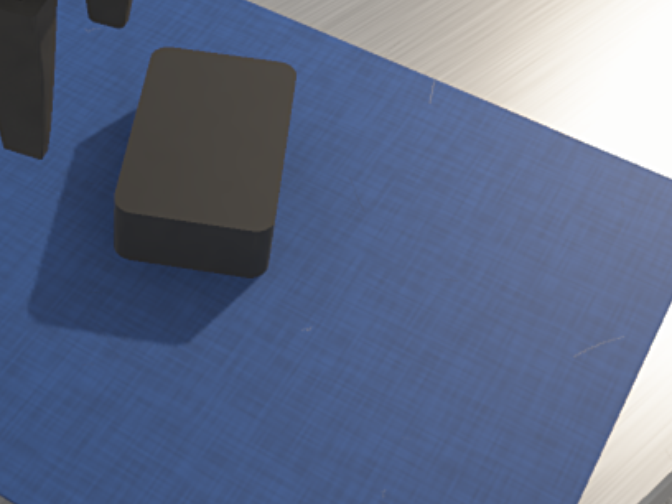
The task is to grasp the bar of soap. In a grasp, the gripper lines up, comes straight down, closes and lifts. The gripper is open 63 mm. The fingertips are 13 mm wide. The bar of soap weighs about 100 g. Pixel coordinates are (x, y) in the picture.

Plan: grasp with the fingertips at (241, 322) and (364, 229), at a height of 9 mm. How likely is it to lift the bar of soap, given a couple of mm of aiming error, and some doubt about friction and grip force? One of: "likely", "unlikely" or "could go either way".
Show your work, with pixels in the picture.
Way in: clear.
Between the pads: nothing. They close 8 mm to the side of it.
Answer: unlikely
